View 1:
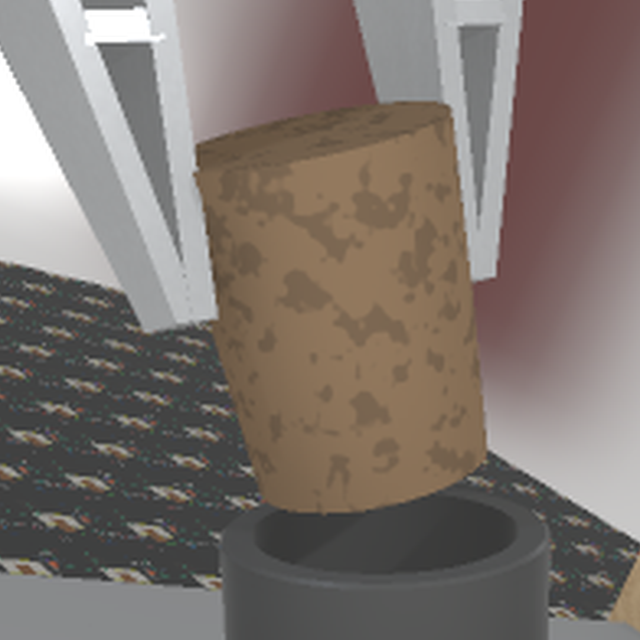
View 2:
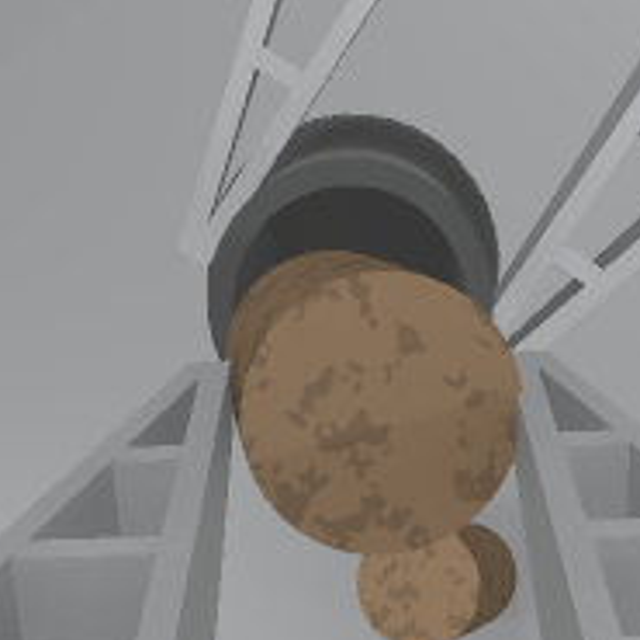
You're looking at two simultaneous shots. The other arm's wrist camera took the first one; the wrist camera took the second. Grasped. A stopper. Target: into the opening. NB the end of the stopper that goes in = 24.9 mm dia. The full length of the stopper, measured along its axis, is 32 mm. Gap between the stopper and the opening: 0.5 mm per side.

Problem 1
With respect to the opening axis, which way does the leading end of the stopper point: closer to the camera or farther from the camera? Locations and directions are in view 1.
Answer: Farther
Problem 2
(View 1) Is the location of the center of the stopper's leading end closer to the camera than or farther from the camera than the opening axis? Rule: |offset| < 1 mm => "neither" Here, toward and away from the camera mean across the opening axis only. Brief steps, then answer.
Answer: Leading end at (373, 467), opening at (384, 530)
Gap along the axis ≈ 4.7 mm
Pushed straight in, it lands at (374, 513)
Its miss has a component of 16.9 px farther from the camera
Scale that way ≈ 3.08 px/mm
Offset = 16.9 / 3.08 = 5.5 mm
Final answer: Farther
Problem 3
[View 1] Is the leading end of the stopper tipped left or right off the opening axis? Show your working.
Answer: Leading end at (373, 467)
30 mm back along its center line: (313, 160)
If it were straight, that would be at (366, 152)
The difference has a component of 52.9 px left
At about 10.91 px/mm, that's 52.9 / 10.91 = 4.8 mm
Its tail end leans asin(4.8 / 30) = 9° that way, so its leading end points right
Final answer: Right
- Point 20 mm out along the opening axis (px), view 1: (381, 323)
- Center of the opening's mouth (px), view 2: (350, 302)
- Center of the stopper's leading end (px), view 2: (330, 354)
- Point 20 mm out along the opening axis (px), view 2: (348, 324)
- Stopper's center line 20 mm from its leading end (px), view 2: (361, 389)
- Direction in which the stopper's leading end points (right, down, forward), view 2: [-0.18, -0.16, 0.97]
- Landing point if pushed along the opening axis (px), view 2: (331, 349)
